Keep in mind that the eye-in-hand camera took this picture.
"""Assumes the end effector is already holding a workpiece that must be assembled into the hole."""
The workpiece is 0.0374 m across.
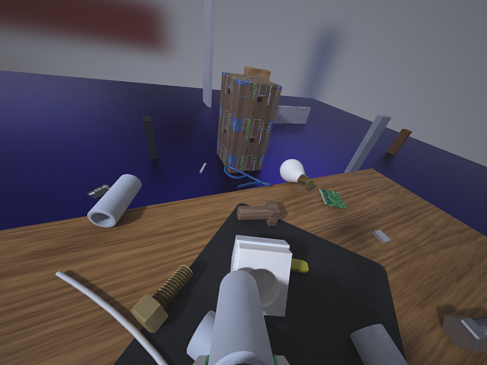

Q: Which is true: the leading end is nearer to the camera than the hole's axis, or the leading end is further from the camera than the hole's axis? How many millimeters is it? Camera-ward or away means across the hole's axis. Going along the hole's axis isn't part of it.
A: Nearer, 12.7 mm
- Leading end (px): (238,289)
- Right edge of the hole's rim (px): (278,283)
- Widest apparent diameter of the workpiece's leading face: 39 px
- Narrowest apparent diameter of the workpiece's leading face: 37 px
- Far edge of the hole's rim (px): (264,305)
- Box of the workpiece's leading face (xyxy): [219, 270, 257, 308]
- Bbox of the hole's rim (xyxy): [243, 269, 278, 305]
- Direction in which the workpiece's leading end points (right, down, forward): [-0.06, 0.04, 1.00]
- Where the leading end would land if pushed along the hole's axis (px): (237,281)
